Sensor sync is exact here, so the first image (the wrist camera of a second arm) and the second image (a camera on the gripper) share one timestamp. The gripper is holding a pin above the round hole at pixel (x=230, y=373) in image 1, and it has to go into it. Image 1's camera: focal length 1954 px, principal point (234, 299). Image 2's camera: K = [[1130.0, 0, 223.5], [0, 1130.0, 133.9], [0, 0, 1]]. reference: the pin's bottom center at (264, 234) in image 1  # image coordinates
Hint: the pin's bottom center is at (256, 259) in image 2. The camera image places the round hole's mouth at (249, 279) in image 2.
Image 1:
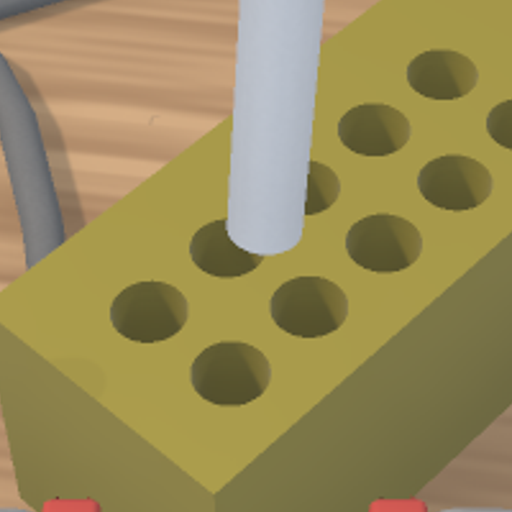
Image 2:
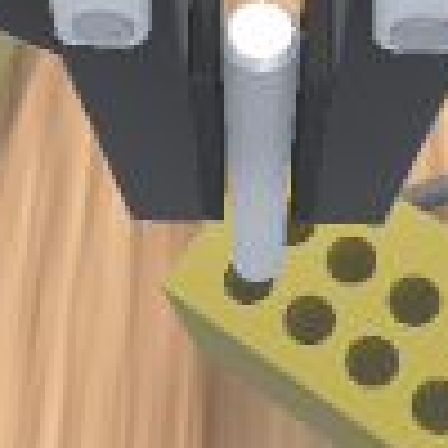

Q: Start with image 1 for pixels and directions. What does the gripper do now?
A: Swing the pin's top 4 deg left and 6 deg closer to the camera, pivoting on its bottom. Shift the pin 4.0 mm left and 2.9 mm closer to the camera. Then slide it straight in.
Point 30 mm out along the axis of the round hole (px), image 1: (221, 187)
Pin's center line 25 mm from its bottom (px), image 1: (279, 37)
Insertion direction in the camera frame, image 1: [0.03, 0.62, 0.78]
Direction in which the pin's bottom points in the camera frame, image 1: [-0.05, 0.71, 0.71]
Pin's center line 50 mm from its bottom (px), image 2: (259, 131)
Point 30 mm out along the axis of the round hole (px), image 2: (224, 212)
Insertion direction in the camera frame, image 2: [0.14, 0.44, 0.89]
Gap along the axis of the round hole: 19.4 mm
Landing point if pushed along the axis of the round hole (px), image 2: (269, 298)
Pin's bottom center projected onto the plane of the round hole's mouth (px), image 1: (266, 350)
